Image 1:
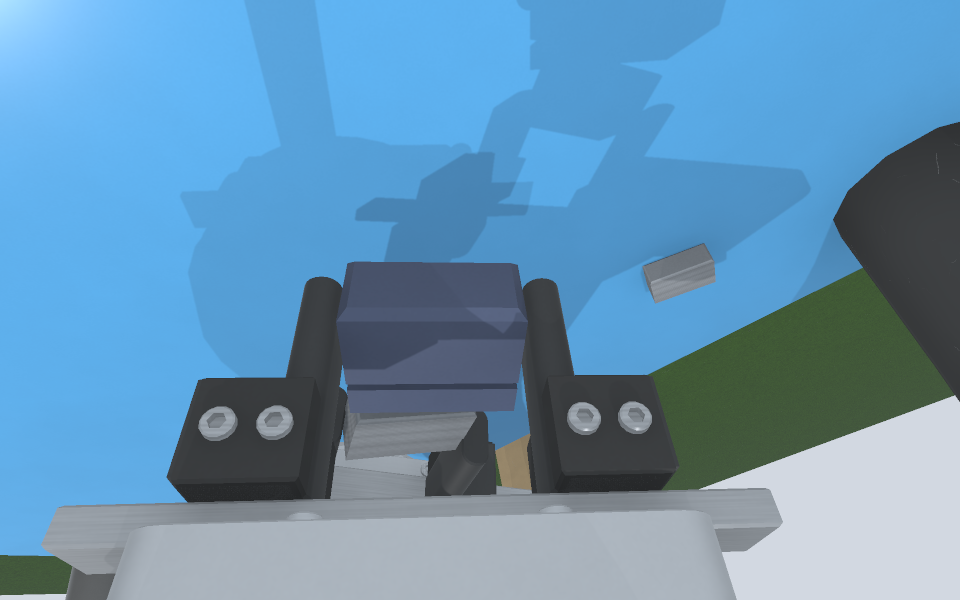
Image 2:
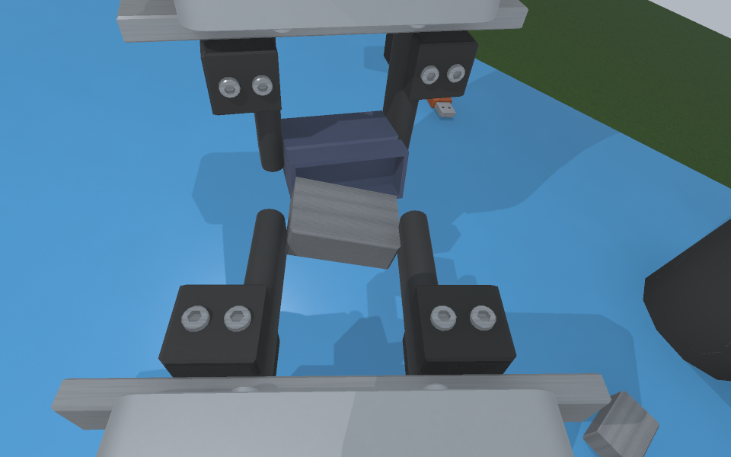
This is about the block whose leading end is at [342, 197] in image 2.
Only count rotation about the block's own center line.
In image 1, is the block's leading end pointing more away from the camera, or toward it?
Toward

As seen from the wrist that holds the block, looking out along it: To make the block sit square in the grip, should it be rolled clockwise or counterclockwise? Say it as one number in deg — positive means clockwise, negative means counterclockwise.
-14
